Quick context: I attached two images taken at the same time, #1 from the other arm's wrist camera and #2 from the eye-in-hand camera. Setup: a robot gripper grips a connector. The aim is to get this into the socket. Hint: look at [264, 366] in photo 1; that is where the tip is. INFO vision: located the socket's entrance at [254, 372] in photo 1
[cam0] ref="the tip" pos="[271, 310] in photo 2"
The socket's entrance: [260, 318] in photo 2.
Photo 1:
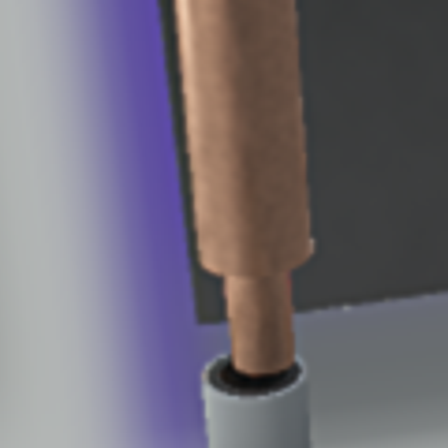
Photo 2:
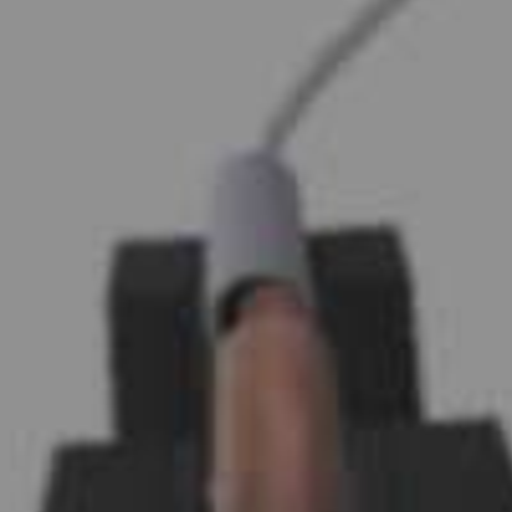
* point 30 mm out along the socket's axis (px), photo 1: [227, 41]
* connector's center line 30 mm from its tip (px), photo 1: [238, 36]
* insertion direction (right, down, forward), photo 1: [0.06, 0.95, 0.30]
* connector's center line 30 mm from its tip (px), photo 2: [281, 487]
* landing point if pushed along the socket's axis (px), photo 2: [271, 309]
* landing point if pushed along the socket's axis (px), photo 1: [265, 367]
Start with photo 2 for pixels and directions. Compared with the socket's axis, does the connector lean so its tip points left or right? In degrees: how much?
0°
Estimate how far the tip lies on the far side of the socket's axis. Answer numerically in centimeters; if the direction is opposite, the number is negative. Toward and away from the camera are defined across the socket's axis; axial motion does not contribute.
-0.07
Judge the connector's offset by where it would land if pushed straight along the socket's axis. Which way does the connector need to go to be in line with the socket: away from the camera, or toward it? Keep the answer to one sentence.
It needs to go away from the camera.
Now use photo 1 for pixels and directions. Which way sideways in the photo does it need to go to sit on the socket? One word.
left
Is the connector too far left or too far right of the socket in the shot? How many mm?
Right, 1.0 mm
